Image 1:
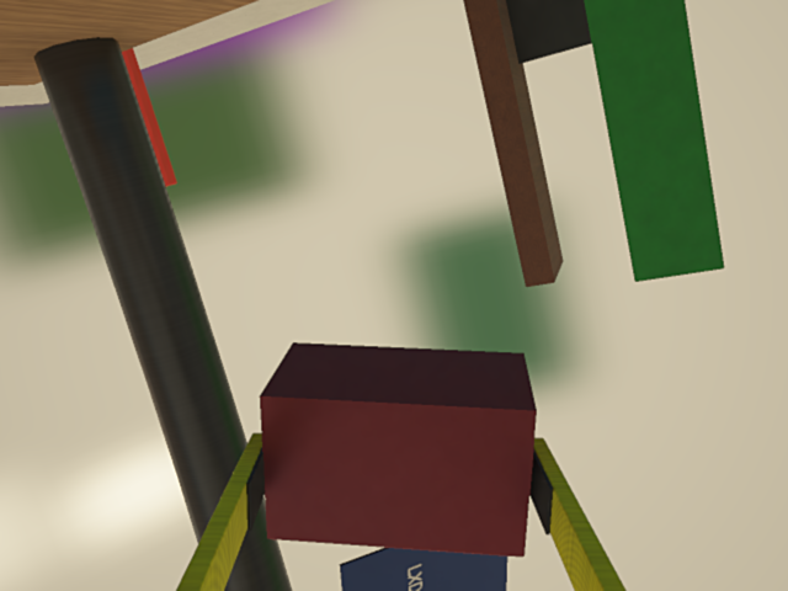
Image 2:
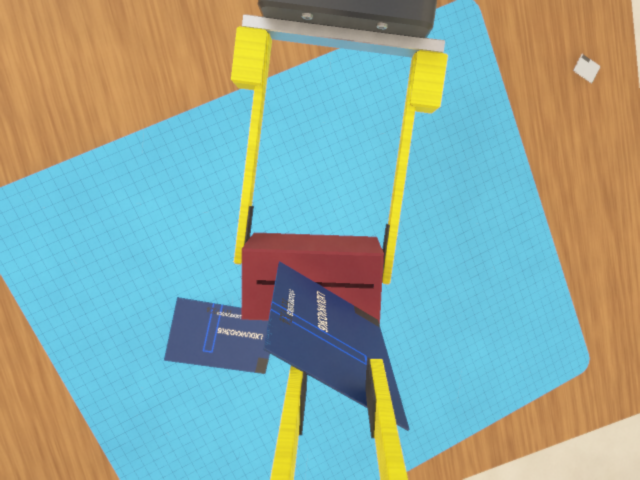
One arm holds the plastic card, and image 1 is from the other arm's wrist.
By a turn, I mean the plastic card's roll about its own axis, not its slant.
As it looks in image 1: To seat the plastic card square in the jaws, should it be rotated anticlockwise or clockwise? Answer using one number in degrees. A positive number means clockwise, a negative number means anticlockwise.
31
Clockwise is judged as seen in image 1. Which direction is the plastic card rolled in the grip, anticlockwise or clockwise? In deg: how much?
anticlockwise, 31 degrees
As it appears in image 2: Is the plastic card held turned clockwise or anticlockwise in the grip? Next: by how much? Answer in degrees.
clockwise, 31 degrees
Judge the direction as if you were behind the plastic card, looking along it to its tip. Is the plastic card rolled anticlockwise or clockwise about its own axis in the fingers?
clockwise
